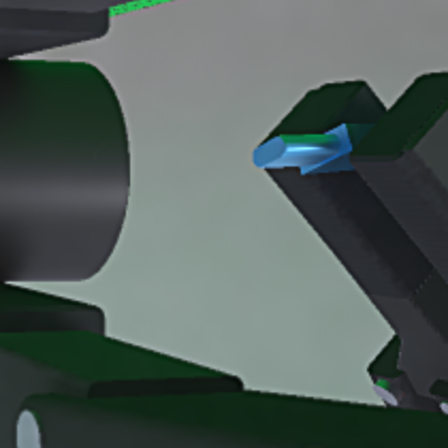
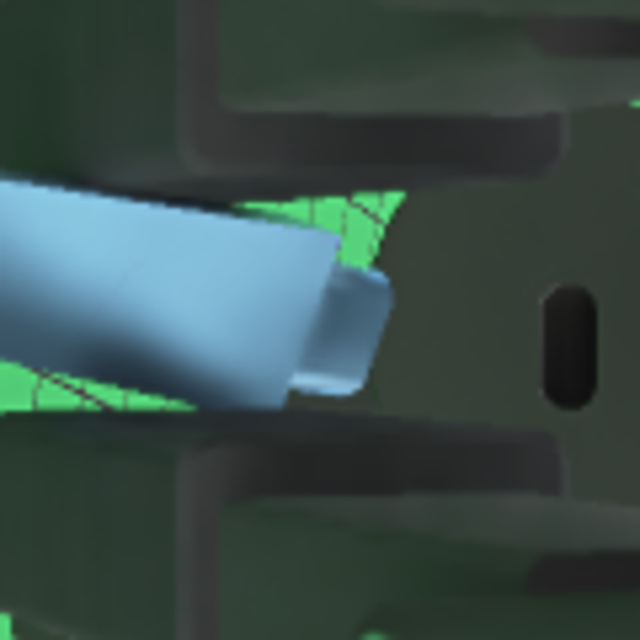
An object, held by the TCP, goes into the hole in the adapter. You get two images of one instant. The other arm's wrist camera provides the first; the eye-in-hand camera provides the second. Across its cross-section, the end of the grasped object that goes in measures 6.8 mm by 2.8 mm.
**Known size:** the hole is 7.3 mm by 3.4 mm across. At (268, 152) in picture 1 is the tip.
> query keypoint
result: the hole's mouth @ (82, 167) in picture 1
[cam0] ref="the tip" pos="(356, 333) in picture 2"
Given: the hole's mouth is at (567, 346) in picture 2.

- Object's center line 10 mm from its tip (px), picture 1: (329, 149)
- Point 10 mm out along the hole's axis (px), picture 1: (155, 168)
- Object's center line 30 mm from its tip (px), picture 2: (55, 275)
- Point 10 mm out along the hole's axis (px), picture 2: (510, 349)
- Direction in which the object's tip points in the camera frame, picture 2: [0.56, 0.09, 0.82]
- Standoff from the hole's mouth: 26.8 mm
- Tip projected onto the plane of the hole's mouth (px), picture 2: (529, 329)
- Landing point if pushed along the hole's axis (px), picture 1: (79, 148)
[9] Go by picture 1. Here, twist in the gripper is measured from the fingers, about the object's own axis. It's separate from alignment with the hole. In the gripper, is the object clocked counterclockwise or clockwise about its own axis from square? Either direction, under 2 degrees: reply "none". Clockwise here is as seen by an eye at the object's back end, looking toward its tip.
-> Clockwise
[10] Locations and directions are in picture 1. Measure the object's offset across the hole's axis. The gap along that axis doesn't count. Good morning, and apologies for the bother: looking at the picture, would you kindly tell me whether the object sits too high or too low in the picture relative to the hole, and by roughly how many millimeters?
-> Too high, by 2.3 mm
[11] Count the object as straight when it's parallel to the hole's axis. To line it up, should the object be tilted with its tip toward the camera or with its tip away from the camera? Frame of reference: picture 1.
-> Tilt it 5.4° with its tip away from the camera.
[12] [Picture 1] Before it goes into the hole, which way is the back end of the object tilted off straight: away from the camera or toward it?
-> The back end is tilted 5.4° away from the camera.
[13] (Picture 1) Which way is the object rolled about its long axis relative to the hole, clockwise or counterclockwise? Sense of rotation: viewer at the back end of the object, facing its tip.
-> Clockwise
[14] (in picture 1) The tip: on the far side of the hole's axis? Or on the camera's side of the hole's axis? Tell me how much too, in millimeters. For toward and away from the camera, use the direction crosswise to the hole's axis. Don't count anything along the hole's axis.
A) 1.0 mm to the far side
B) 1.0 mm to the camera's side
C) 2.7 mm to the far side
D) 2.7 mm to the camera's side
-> A
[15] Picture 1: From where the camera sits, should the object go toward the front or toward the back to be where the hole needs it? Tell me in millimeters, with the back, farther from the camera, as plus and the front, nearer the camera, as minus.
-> -1.0 mm
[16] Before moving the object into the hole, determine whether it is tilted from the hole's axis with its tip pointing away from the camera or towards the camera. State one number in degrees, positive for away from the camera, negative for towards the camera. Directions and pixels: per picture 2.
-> -3.2
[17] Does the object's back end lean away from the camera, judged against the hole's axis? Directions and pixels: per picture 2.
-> Yes
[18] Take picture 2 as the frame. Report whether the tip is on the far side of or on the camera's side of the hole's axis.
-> Far side
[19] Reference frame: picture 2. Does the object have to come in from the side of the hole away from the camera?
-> Yes
